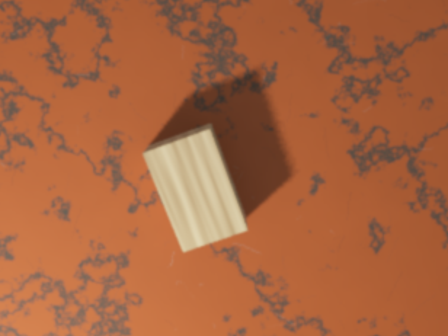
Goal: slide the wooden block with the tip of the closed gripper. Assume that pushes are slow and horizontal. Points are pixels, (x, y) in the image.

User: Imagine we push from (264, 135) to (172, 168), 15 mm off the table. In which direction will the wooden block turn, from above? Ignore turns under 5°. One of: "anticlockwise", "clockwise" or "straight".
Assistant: anticlockwise
